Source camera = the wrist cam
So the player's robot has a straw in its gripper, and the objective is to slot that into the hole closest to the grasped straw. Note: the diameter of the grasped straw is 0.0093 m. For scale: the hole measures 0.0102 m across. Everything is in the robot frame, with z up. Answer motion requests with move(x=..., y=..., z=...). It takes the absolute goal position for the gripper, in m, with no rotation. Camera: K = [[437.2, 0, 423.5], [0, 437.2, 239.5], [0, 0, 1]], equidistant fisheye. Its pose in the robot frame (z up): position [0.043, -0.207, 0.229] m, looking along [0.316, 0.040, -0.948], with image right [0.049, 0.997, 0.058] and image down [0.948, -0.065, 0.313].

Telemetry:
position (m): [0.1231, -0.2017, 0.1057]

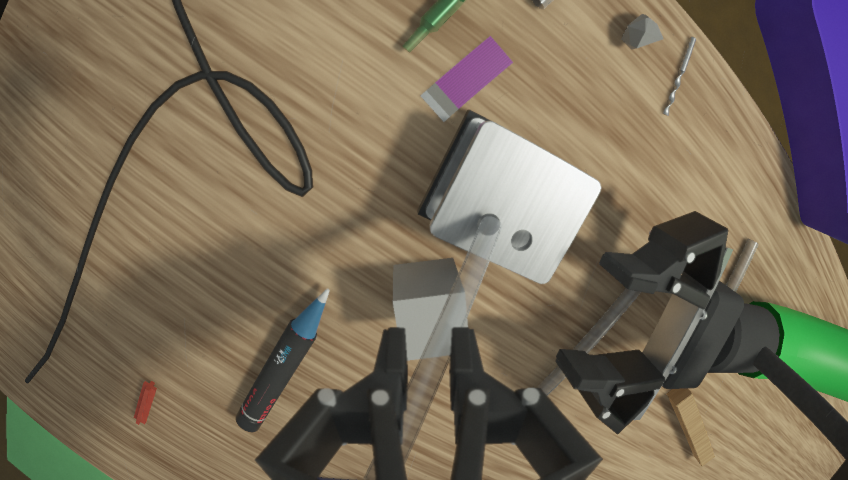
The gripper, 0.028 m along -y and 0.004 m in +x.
move(x=0.1271, y=-0.2297, z=0.1057)
